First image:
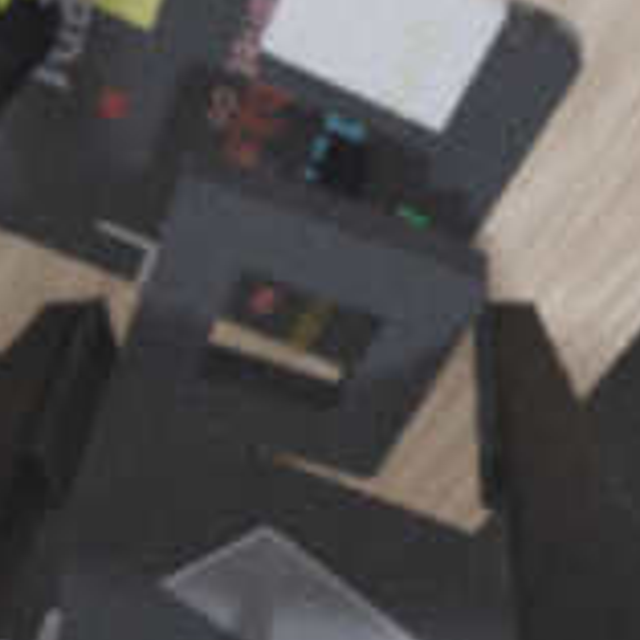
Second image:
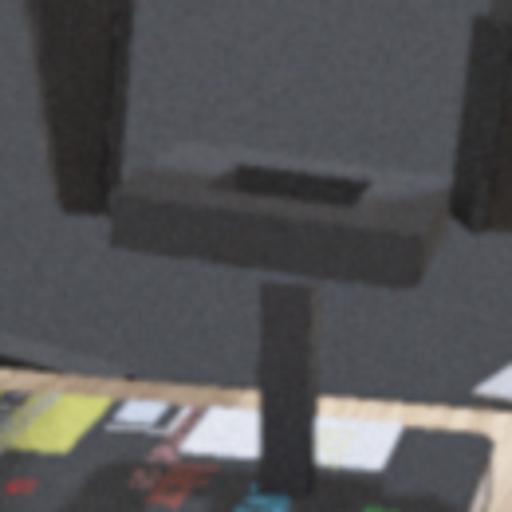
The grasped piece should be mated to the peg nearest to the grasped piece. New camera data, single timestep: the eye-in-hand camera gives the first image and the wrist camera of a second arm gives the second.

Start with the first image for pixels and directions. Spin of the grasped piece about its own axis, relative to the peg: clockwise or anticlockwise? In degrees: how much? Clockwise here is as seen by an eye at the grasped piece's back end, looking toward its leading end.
Anticlockwise, 1°
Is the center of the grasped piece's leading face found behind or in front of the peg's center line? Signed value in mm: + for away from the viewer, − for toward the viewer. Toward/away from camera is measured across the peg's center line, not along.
2.0
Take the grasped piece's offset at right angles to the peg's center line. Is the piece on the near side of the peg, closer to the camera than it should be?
No
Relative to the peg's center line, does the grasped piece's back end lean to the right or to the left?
Right
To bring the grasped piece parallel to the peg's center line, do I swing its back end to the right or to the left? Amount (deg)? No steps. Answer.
Left, 4°
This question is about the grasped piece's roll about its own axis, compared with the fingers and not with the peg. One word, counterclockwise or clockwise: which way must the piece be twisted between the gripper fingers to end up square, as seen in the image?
counterclockwise
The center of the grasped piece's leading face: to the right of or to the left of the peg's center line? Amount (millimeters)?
Left, 0.6 mm
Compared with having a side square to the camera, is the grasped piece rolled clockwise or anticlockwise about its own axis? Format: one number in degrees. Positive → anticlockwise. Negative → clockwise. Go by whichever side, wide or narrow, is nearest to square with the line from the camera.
-13
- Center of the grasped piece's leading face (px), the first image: (295, 311)
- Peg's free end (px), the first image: (310, 274)
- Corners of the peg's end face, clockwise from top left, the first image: (296, 245), (344, 266), (324, 301), (278, 282)
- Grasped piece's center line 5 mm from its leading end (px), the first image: (291, 336)
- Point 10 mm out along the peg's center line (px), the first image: (297, 321)
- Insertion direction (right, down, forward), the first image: [0.08, -0.61, 0.79]
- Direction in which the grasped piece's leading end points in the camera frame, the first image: [0.00, -0.61, 0.79]
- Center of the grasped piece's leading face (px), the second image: (286, 237)
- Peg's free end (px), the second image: (291, 276)
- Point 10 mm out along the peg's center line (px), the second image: (293, 202)
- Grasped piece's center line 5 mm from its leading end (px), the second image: (290, 199)
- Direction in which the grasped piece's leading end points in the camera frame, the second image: [-0.10, 0.94, 0.31]
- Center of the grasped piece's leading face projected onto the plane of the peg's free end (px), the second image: (285, 280)
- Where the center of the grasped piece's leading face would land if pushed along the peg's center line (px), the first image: (303, 284)
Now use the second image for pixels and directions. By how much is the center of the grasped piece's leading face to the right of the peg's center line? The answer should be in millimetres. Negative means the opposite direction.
-0.7
